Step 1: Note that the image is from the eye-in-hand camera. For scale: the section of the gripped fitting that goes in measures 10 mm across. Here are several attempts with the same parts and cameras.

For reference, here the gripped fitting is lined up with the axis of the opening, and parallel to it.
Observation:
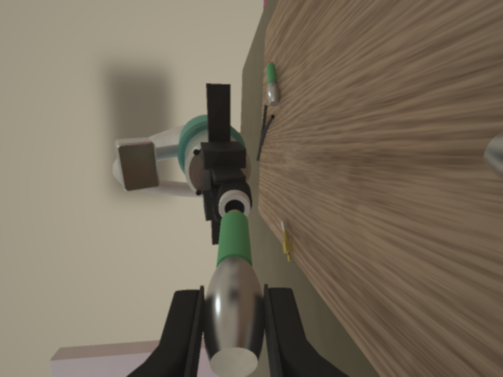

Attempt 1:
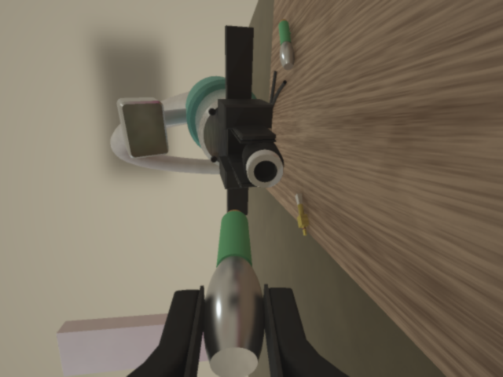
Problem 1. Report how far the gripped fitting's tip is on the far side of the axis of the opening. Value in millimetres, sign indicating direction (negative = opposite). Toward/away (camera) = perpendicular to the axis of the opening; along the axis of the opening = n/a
23.7
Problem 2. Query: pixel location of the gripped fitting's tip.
(234, 217)
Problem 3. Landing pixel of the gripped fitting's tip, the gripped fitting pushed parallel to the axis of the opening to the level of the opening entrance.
(234, 217)
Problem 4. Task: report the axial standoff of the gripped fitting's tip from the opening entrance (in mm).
0.7 mm

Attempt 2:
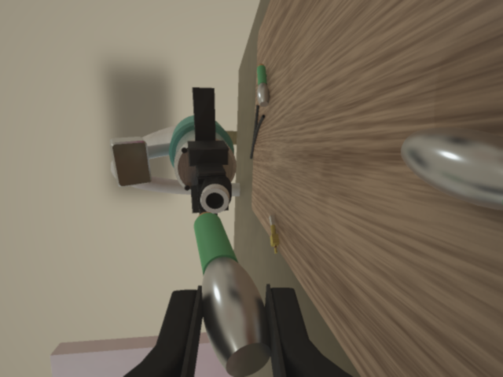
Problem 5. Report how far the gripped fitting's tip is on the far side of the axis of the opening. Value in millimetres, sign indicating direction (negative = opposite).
-2.4
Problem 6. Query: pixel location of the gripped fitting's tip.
(206, 220)
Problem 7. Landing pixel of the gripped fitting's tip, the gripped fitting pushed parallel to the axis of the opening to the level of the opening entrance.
(211, 196)
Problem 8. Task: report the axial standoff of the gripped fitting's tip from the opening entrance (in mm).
29.4 mm

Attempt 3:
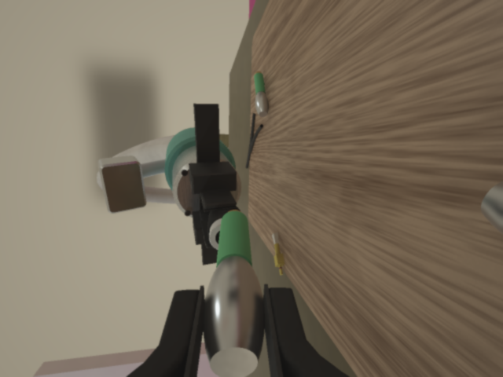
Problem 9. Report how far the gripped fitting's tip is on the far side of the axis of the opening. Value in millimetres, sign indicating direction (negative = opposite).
-12.6
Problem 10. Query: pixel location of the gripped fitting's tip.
(234, 217)
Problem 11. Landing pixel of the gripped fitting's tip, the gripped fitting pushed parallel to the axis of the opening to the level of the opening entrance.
(234, 216)
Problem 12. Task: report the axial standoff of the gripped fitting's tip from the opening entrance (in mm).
0.9 mm

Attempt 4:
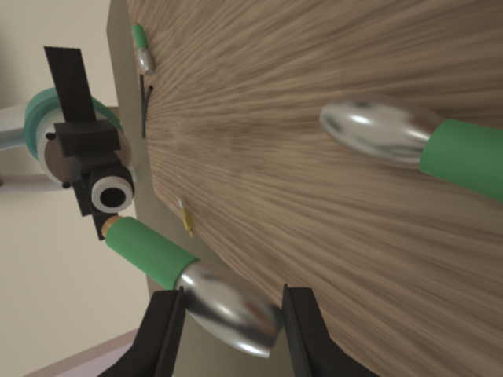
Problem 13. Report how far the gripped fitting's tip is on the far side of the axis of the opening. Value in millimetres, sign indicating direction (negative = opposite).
-2.6
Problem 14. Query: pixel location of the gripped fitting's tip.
(113, 226)
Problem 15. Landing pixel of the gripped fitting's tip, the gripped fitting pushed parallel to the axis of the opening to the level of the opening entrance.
(111, 193)
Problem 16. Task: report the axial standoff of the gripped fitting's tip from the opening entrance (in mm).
30.4 mm

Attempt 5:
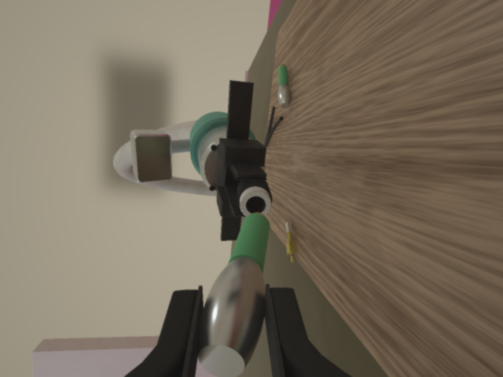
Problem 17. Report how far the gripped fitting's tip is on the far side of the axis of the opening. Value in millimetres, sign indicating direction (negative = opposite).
2.4
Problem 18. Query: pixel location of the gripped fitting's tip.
(257, 220)
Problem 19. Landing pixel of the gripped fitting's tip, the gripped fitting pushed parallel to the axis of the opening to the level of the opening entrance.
(255, 209)
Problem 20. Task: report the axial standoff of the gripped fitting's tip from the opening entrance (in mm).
13.3 mm

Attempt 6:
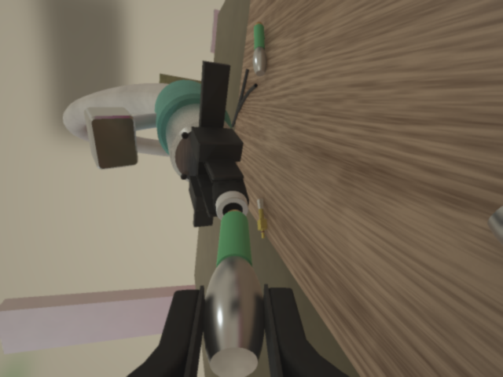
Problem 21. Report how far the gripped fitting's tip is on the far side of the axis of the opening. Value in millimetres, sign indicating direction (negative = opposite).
-1.8
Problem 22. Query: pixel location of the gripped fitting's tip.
(234, 217)
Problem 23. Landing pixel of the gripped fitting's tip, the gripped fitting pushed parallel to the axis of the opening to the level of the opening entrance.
(233, 208)
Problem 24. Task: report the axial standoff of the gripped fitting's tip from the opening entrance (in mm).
8.3 mm

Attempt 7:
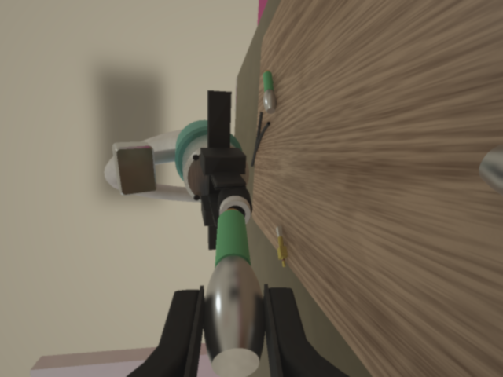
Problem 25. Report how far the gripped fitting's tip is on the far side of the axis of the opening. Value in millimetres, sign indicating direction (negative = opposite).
-4.4
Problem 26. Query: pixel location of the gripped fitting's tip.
(231, 216)
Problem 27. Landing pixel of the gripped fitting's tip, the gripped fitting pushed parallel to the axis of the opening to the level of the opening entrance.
(231, 207)
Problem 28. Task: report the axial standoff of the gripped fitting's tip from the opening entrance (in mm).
10.6 mm
